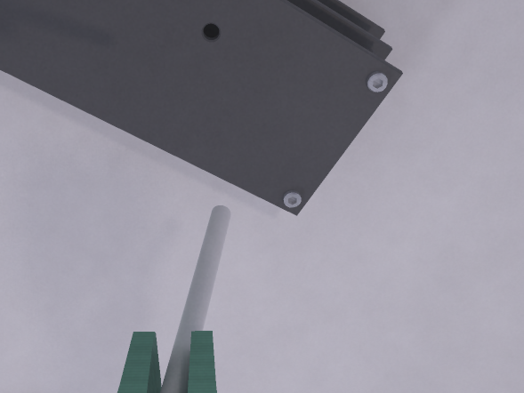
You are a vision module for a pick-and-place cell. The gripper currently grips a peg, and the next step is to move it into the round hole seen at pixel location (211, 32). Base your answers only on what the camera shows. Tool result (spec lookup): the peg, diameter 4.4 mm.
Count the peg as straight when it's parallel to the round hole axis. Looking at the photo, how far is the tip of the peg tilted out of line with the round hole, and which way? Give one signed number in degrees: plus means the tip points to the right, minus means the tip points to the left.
8°
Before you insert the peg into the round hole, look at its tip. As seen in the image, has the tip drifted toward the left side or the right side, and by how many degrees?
The right side, 8 degrees
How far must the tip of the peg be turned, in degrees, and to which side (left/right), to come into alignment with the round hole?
8 degrees, left
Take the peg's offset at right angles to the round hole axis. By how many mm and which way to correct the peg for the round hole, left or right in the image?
3 mm left
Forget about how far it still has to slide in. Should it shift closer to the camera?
Yes
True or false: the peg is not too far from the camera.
False
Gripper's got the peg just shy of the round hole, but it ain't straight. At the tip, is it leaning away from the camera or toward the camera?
Away
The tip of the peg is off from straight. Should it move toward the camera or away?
toward
